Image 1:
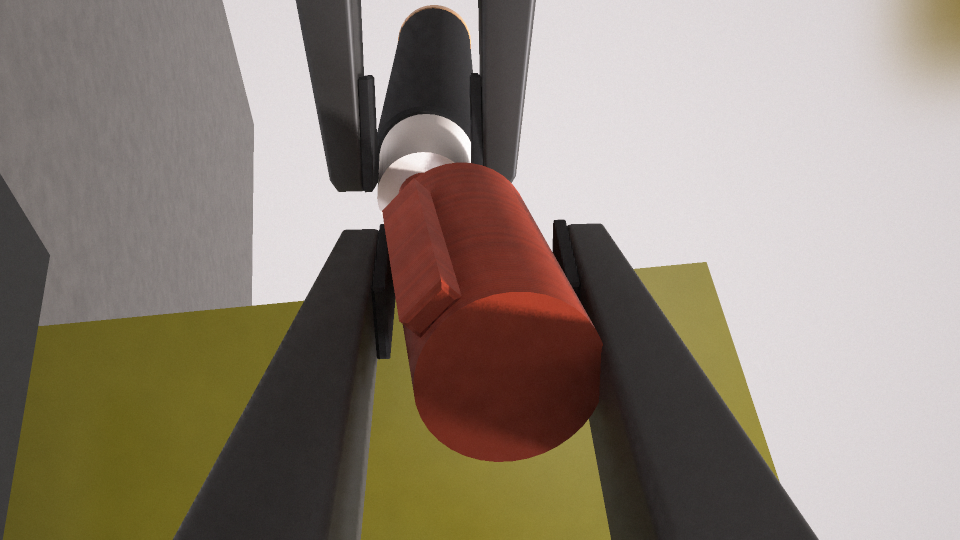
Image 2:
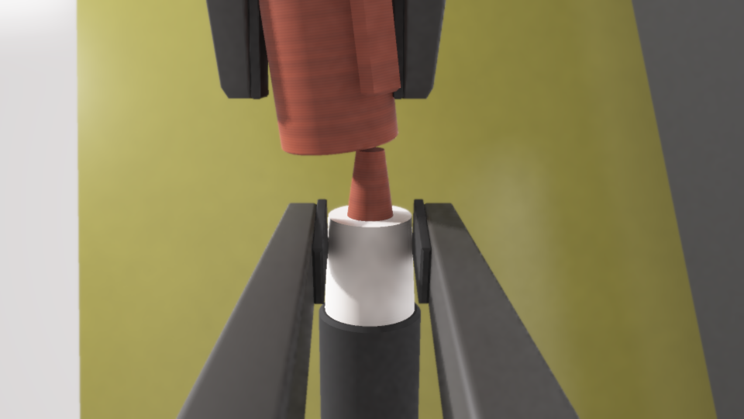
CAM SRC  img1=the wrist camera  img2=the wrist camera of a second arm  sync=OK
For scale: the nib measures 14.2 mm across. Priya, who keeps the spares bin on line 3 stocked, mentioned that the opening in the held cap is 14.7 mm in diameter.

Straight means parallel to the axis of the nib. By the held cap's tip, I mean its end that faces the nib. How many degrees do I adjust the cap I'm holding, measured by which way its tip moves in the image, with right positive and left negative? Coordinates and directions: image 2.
-7°
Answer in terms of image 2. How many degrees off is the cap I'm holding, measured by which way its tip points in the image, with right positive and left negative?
7°
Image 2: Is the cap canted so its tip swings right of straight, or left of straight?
Right
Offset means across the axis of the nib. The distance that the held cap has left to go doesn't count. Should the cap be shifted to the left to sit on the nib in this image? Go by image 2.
No
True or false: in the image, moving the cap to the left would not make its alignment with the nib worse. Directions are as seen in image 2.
False
